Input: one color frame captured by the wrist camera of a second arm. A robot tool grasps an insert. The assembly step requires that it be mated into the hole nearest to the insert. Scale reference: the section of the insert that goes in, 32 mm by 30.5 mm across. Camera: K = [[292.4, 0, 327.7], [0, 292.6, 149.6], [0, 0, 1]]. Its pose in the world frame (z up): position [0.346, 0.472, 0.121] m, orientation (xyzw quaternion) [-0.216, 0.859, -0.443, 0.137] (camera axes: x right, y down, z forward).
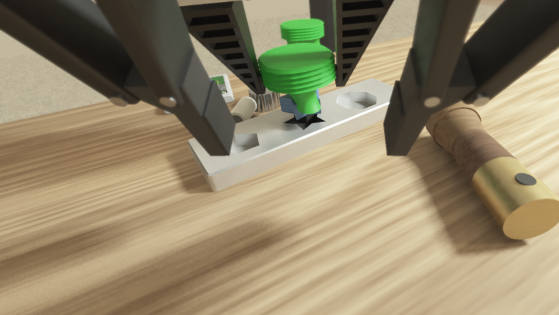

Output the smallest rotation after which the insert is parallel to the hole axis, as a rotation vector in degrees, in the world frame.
[3, 0, 0]
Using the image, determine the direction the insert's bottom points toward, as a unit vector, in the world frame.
[-0.01, -0.05, -1.00]
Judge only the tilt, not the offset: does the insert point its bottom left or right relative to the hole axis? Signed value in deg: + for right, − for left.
2
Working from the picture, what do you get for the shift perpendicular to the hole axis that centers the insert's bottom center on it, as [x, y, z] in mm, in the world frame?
[-4.7, 5.2, 0.0]
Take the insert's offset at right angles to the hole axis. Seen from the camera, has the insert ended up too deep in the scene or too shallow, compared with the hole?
Too deep
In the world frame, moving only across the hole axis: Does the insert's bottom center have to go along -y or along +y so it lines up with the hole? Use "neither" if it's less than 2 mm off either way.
+y
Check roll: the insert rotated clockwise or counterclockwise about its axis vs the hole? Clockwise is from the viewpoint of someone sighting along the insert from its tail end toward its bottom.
Clockwise
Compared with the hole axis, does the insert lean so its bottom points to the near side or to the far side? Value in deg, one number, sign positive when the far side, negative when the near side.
2
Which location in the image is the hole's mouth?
x=305, y=118
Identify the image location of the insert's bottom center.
x=303, y=109
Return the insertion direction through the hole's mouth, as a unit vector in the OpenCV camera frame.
[0.04, 0.82, 0.57]
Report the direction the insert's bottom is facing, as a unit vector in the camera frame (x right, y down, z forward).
[0.08, 0.80, 0.60]
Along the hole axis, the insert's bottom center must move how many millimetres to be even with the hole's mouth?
4.4 mm
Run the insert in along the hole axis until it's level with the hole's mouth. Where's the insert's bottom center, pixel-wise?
x=303, y=114
